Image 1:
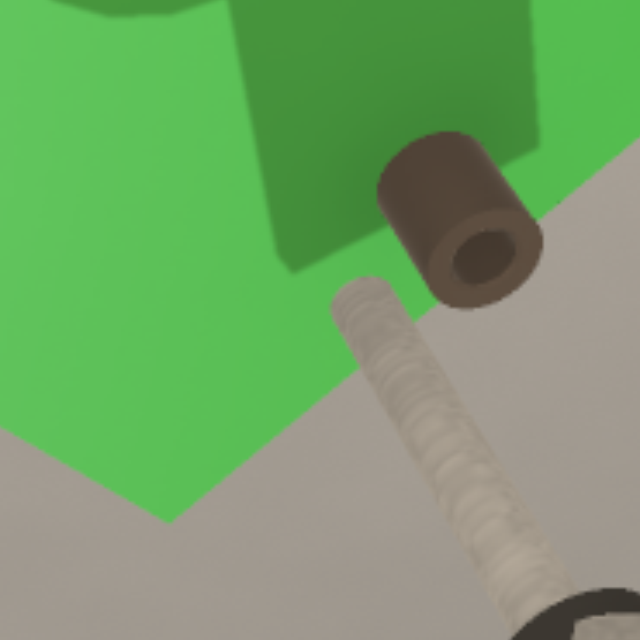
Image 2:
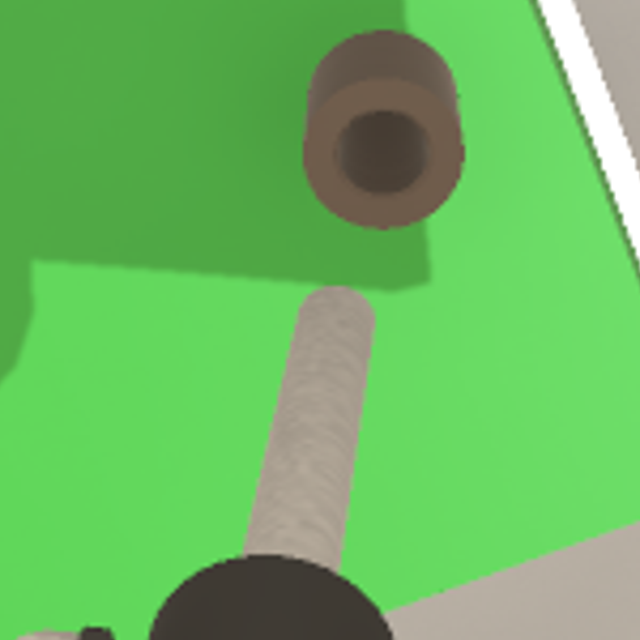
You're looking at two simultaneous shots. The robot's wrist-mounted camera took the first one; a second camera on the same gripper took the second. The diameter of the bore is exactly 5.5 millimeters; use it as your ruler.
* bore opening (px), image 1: (485, 259)
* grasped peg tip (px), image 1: (362, 302)
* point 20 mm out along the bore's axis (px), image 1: (596, 426)
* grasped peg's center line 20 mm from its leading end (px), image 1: (461, 471)
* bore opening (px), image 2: (383, 154)
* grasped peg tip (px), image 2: (336, 321)
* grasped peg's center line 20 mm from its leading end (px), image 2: (307, 472)
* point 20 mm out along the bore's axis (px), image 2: (386, 280)
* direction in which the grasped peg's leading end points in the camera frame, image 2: [0.00, -0.57, 0.82]
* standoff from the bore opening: 1.8 mm
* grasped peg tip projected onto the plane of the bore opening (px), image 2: (336, 309)
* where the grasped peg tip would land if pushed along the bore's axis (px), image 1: (353, 288)
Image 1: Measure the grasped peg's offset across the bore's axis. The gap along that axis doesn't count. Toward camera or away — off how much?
4.8 mm toward the camera.
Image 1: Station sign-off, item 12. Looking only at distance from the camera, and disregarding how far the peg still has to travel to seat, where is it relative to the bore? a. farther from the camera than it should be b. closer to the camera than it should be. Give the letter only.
b
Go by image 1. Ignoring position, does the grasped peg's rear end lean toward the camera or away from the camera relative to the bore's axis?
toward
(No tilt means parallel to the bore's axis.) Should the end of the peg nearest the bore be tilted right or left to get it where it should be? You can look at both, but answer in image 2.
left
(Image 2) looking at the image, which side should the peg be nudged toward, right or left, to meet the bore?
right
